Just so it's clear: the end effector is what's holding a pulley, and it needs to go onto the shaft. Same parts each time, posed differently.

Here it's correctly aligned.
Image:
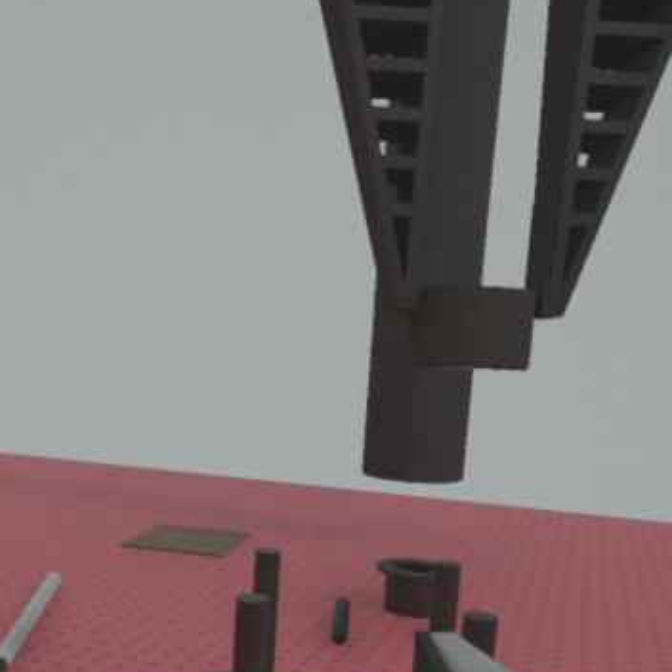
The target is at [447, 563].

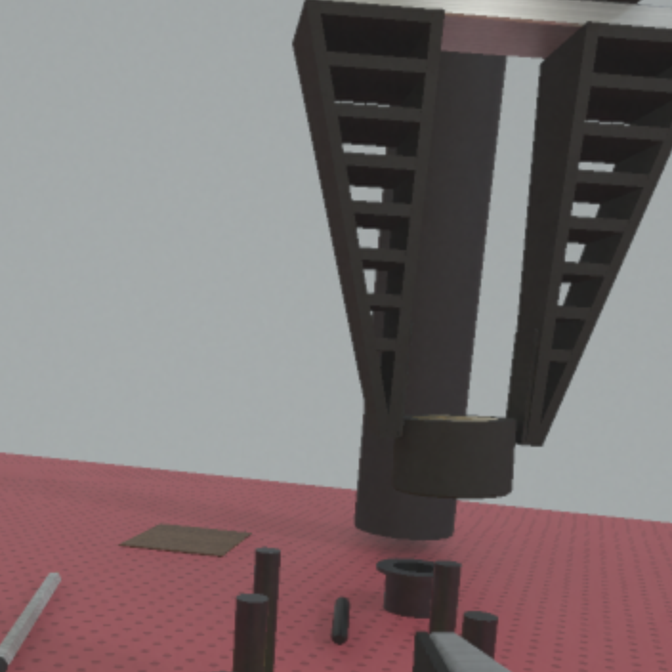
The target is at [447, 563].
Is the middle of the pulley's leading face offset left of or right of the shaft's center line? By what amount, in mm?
Left, 0.9 mm
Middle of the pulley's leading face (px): [451, 490]

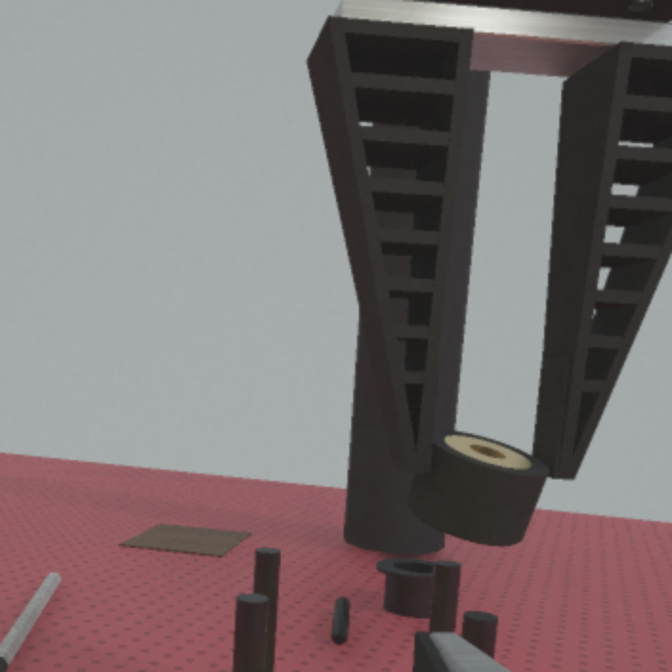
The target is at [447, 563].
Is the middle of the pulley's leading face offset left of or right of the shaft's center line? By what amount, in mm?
Right, 2.8 mm
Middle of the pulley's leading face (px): [462, 520]

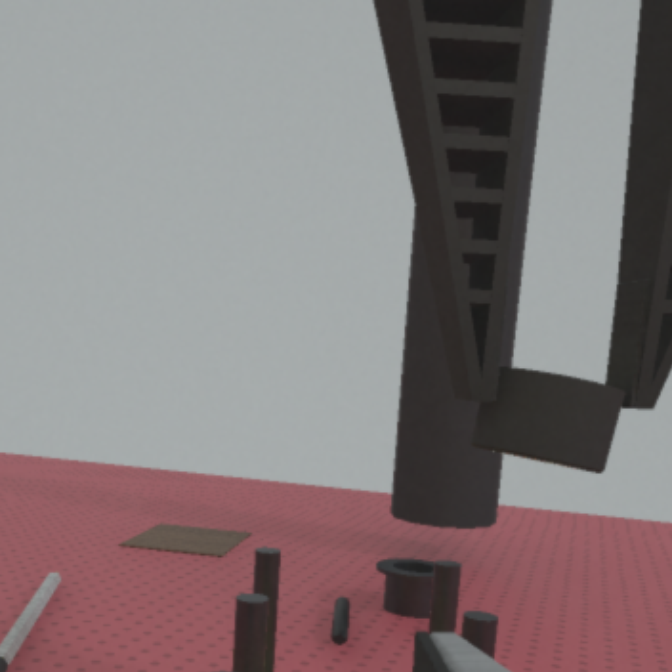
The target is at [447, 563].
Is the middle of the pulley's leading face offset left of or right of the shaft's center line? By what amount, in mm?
Right, 18.7 mm
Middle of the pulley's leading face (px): [534, 459]

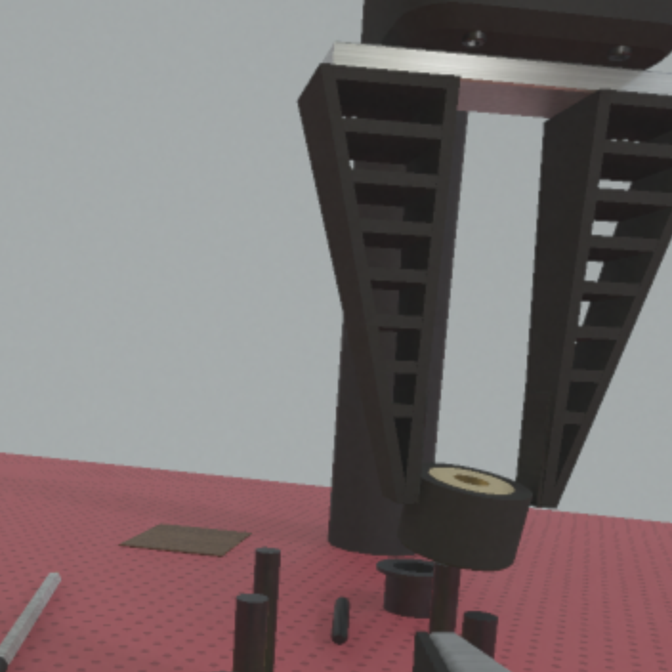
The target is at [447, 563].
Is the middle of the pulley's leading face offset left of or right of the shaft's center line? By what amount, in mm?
Right, 1.2 mm
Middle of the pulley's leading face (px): [453, 548]

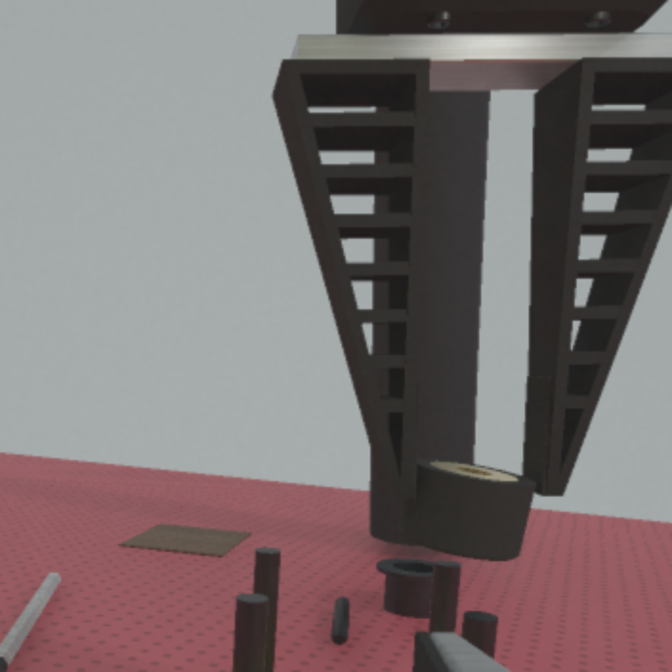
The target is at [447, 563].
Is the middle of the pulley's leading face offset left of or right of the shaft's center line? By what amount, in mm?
Right, 2.0 mm
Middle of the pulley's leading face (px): [457, 543]

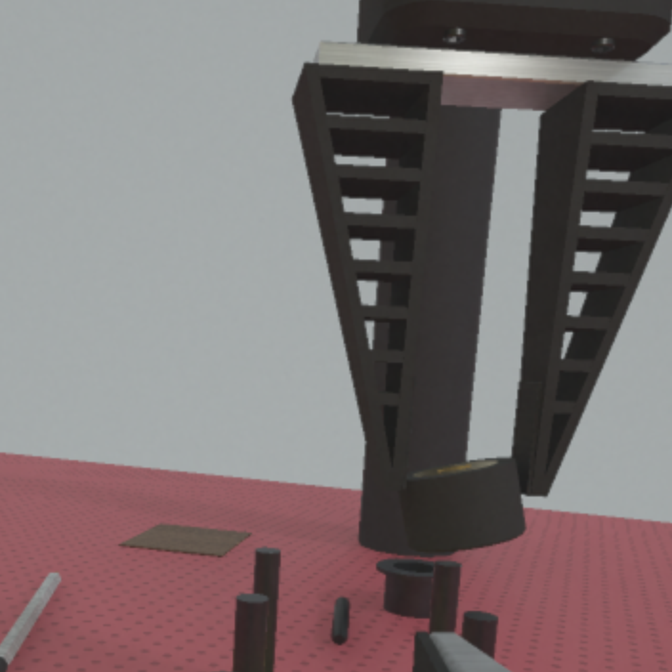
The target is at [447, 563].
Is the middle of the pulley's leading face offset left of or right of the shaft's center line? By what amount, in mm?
Right, 4.2 mm
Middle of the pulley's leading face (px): [466, 539]

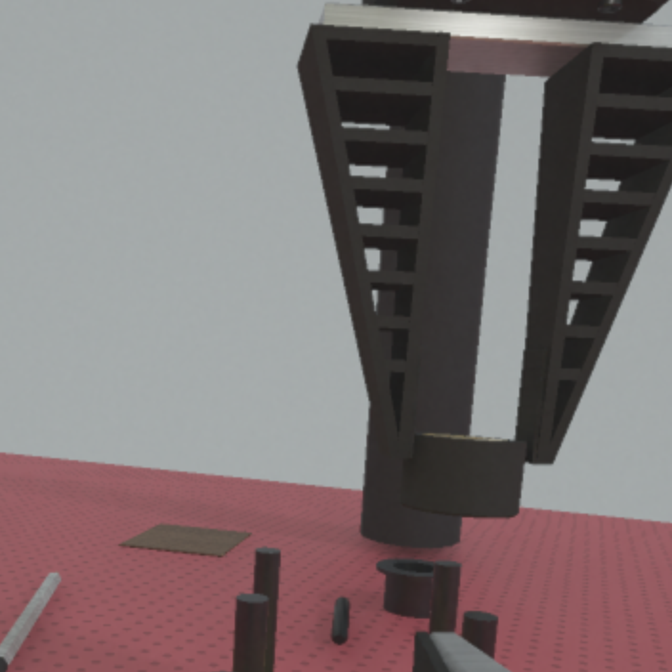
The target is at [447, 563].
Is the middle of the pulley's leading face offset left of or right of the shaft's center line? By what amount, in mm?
Right, 1.2 mm
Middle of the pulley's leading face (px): [457, 509]
